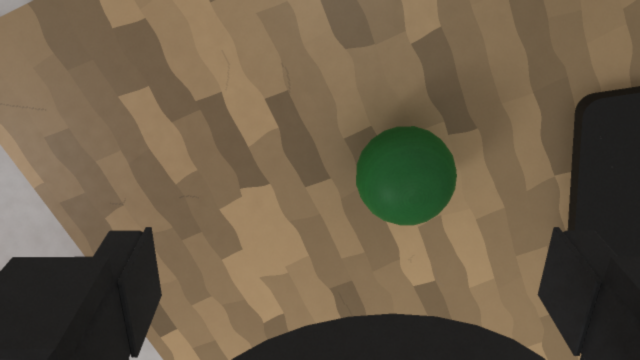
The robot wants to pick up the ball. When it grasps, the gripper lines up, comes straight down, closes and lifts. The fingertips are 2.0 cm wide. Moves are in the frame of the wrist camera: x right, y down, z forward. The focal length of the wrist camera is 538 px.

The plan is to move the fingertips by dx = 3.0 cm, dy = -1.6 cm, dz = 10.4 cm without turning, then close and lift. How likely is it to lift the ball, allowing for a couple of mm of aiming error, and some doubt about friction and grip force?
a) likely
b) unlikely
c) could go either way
c

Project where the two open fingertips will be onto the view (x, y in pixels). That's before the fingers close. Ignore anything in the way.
(301, 187) and (514, 187)

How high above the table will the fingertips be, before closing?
3.6 cm

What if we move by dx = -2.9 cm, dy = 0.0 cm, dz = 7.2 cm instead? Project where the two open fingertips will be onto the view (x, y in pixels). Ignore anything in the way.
(137, 232) and (386, 232)

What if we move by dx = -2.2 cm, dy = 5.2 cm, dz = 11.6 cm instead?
(187, 338) and (390, 337)

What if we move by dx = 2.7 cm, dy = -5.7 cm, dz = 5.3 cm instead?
(286, 67) and (559, 68)
